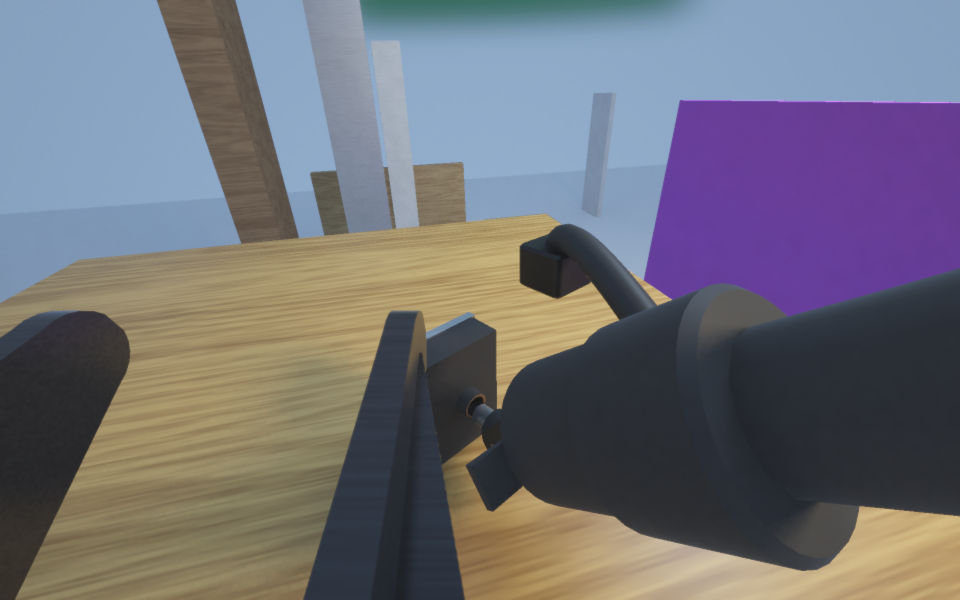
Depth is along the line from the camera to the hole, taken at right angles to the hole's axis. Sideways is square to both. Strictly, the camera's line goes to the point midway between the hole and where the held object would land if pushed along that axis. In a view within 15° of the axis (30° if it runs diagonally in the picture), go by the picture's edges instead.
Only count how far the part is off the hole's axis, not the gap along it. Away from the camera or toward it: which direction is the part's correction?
Toward the camera.
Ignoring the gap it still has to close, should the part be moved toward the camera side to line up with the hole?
Yes
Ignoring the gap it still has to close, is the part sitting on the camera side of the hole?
No
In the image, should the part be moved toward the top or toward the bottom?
Top
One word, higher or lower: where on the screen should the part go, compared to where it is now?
higher
